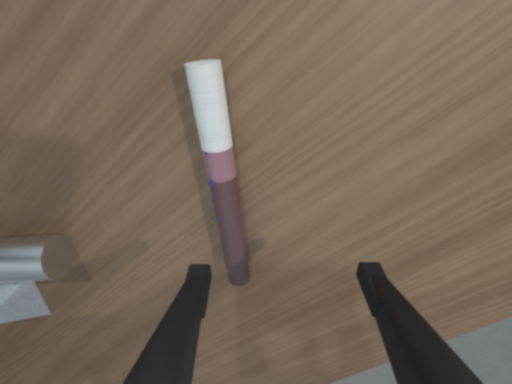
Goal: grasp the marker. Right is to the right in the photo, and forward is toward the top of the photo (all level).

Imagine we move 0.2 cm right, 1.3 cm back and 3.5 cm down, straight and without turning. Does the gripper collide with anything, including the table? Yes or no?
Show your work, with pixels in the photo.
Path of the gripper's tip: (283, 269) to (280, 236)
Height above the table: 6.1 cm to 2.6 cm
Nothing is in the way.
Answer: No

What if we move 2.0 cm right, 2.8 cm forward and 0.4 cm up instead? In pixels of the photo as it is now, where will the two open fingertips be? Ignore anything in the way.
(258, 225) and (431, 222)

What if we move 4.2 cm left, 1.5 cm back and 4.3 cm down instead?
(151, 230) and (256, 229)
